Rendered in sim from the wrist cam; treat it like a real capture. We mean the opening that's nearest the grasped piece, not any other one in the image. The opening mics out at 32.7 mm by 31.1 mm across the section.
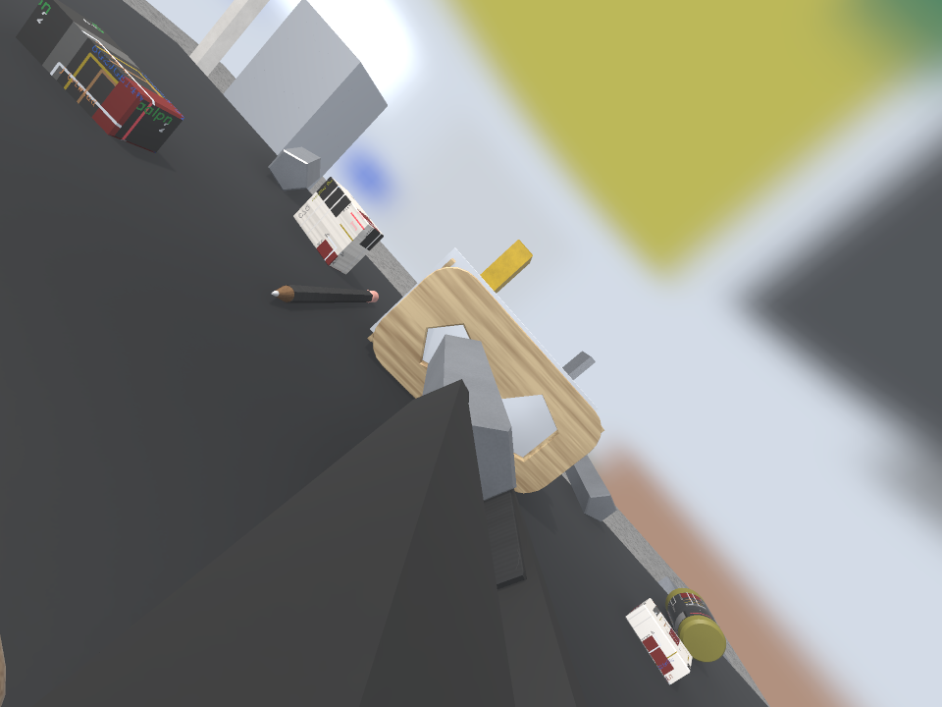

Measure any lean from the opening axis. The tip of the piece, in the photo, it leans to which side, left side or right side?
left
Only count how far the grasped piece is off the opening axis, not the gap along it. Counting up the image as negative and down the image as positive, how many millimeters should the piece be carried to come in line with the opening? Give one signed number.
-3 mm
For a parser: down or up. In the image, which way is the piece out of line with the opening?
down
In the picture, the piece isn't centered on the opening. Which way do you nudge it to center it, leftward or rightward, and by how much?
Leftward, 6 mm
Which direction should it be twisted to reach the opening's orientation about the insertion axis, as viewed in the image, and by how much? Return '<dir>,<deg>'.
counterclockwise,18
